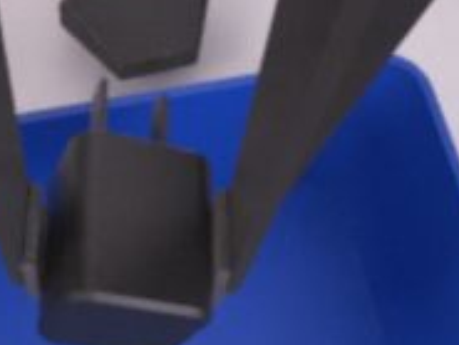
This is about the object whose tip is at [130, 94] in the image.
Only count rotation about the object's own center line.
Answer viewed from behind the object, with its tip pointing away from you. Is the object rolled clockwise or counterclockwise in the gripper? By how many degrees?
18° clockwise
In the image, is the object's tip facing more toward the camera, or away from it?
Away
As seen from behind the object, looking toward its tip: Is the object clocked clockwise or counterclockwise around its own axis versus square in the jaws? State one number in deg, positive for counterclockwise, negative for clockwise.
-18
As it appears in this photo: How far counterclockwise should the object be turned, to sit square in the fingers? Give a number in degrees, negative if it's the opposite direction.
18
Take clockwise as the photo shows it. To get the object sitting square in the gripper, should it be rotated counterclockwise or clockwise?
Counterclockwise
